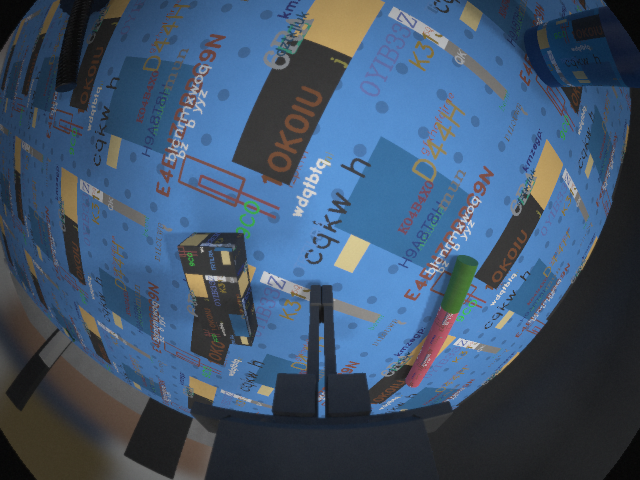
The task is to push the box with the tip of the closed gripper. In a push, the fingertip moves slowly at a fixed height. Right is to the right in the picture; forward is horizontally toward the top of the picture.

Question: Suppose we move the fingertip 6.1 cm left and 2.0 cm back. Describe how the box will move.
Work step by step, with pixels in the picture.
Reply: The push goes from [321, 294] to [236, 313].
In the picture, it goes mostly left.
The center of mass is at [221, 292].
The push's line passes below the center of mass.
Pushing left, below the center of mass, turns it clockwise.
Answer: It slides, and turns clockwise by about 25° (seen from above).

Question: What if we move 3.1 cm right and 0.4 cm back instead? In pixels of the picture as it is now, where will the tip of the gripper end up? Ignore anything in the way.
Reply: [368, 298]

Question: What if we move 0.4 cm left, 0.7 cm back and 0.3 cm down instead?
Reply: [315, 299]
